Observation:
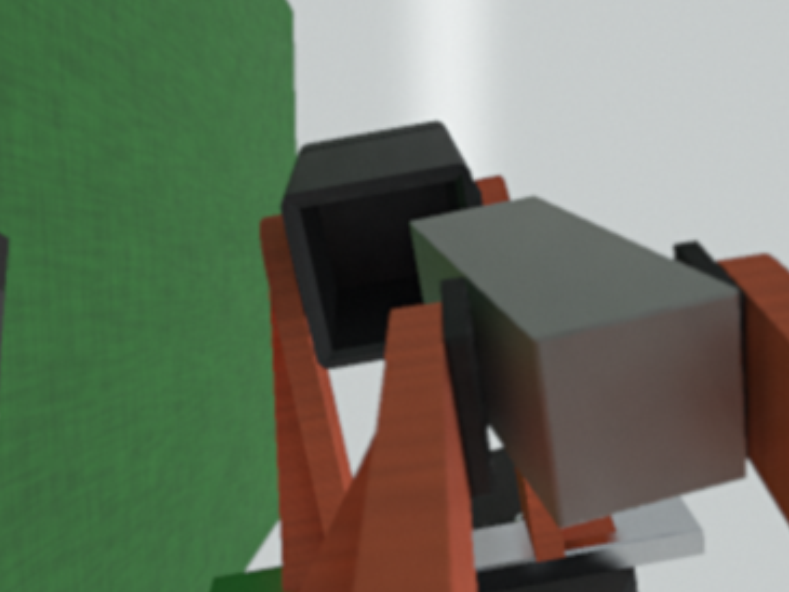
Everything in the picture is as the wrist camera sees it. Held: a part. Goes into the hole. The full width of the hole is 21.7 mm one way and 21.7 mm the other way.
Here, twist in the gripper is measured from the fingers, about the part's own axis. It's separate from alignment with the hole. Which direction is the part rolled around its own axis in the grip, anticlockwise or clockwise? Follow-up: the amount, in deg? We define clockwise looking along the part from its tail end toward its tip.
1 degree anticlockwise
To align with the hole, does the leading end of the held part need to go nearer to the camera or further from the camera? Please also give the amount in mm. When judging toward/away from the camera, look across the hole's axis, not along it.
1 mm further
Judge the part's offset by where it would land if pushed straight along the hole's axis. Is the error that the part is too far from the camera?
No
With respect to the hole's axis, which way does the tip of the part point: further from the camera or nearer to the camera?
further
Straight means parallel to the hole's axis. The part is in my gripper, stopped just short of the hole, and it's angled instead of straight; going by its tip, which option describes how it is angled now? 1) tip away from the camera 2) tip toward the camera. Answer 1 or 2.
1
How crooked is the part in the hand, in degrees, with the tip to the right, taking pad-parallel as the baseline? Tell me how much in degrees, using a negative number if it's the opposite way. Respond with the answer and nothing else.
-12
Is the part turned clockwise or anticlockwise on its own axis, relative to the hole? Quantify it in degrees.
0 degrees
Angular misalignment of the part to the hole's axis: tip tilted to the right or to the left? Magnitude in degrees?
9 degrees left
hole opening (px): [391, 271]
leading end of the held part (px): [481, 270]
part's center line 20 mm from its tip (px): [529, 311]
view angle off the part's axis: 20 degrees
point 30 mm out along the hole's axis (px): [399, 353]
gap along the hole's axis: 11 mm
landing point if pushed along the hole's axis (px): [471, 245]
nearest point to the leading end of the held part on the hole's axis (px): [394, 297]
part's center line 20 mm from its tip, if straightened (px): [504, 326]
